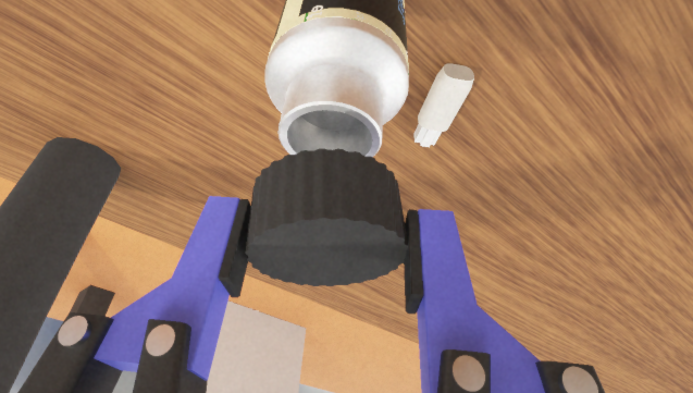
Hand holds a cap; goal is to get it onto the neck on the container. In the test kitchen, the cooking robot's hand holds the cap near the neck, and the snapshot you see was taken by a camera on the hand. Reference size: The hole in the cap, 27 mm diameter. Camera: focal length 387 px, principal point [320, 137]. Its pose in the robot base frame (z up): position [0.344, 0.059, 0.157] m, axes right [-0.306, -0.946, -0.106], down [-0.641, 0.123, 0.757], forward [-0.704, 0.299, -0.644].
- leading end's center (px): [325, 193]
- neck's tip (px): [329, 140]
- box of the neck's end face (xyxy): [279, 104, 379, 169]
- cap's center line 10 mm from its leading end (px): [326, 234]
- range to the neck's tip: 9.3 cm
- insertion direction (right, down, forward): [0.11, -0.76, 0.64]
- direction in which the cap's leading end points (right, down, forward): [-0.01, -0.76, 0.65]
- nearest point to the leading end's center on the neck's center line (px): [324, 183]
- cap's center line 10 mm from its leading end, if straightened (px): [321, 233]
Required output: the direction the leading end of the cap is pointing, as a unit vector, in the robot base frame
[0.03, 0.11, -0.99]
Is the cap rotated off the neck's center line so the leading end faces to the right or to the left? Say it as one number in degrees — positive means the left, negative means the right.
7
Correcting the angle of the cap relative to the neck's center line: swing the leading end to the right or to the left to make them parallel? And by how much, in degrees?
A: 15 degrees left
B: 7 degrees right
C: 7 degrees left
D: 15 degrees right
B
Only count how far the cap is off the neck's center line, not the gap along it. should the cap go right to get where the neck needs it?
no
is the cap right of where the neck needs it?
yes
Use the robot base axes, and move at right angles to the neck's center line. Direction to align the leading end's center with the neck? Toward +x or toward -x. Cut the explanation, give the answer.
+x
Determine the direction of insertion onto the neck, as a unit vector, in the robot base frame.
[0.00, 0.00, -1.00]
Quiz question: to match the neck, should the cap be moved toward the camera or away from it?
Toward it
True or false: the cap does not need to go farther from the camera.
True
